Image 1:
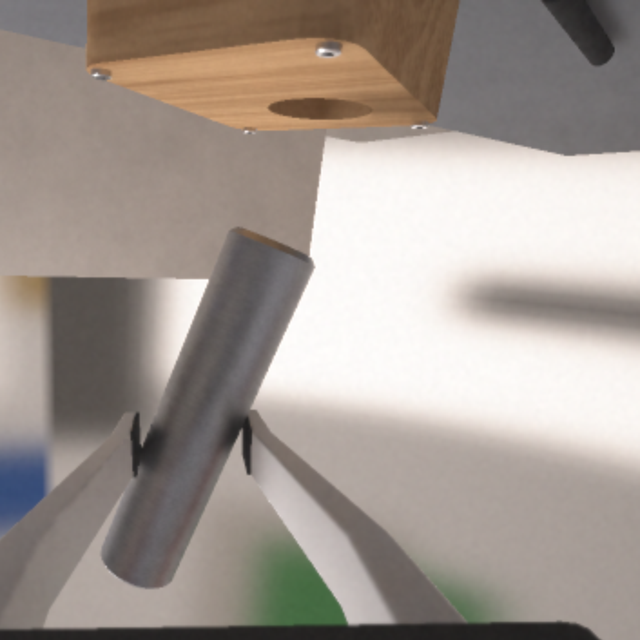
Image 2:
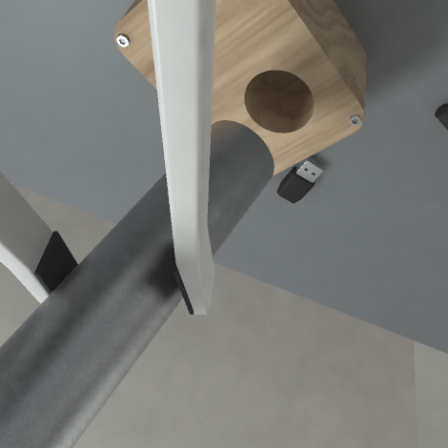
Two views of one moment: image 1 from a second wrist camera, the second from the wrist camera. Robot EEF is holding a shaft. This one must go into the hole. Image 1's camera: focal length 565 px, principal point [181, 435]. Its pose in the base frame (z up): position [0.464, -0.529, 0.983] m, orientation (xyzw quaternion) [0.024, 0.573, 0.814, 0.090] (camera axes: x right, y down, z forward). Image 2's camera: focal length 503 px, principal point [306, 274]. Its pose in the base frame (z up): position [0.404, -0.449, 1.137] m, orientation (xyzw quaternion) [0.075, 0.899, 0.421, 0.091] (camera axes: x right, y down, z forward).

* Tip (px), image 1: [274, 242]
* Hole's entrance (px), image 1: [319, 109]
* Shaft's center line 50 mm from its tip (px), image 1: [212, 388]
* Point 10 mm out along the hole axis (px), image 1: [314, 148]
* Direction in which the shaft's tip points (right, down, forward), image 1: [0.37, -0.88, -0.31]
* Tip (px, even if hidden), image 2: [241, 152]
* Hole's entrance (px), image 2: [279, 103]
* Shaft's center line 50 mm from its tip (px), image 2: [166, 242]
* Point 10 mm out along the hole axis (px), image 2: [275, 116]
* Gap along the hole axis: 37.1 mm
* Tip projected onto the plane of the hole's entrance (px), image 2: [257, 97]
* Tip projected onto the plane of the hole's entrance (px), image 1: [290, 105]
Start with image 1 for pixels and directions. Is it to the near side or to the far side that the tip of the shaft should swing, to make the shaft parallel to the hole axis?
Near side
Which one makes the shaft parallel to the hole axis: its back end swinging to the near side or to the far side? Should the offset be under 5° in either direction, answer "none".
none
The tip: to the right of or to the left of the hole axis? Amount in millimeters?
Left, 8.4 mm
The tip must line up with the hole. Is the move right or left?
Right
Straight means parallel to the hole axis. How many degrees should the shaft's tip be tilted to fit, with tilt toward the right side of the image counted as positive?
-18°
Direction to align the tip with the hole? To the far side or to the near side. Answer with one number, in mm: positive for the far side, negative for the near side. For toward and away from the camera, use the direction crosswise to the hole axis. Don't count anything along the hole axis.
3.9
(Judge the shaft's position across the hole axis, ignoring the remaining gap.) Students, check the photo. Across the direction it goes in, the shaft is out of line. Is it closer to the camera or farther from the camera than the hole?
Closer
